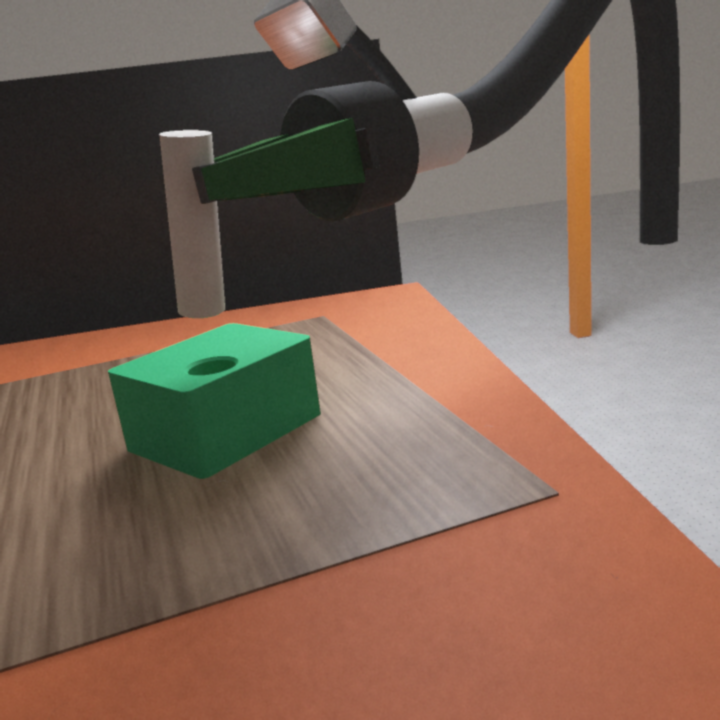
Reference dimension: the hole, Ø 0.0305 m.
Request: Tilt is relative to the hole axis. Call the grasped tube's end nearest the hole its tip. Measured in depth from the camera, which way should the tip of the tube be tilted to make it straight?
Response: Toward the camera
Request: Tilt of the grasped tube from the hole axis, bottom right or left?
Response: left
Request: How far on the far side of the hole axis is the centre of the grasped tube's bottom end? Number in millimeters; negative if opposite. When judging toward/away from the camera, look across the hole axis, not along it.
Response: 1.3
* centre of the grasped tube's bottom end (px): [201, 311]
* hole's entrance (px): [211, 365]
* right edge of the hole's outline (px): [235, 360]
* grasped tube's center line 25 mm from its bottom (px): [198, 272]
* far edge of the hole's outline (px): [210, 358]
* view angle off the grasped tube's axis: 71°
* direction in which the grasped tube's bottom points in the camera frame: [0.00, 0.92, 0.40]
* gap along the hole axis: 35.3 mm
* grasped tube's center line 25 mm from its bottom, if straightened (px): [194, 271]
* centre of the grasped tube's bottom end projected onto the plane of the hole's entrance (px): [212, 364]
